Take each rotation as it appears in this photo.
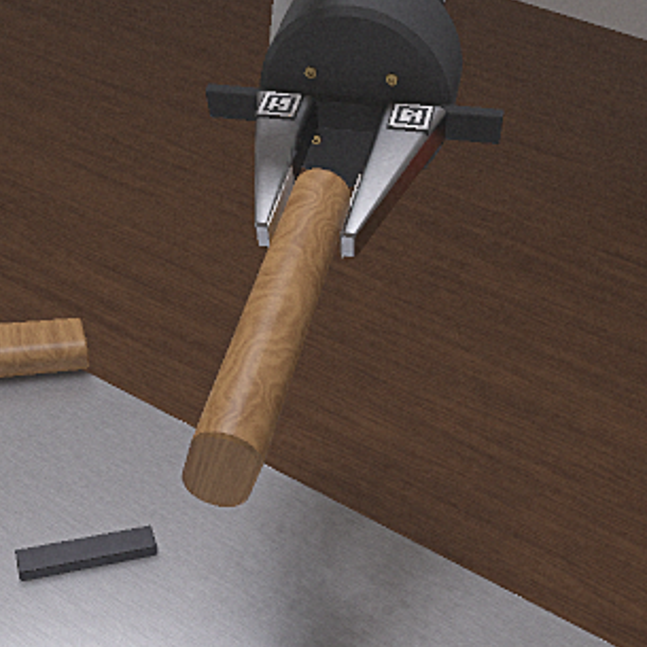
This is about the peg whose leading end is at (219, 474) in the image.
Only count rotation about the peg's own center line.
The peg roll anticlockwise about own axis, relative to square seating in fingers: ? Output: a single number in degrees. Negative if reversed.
-20
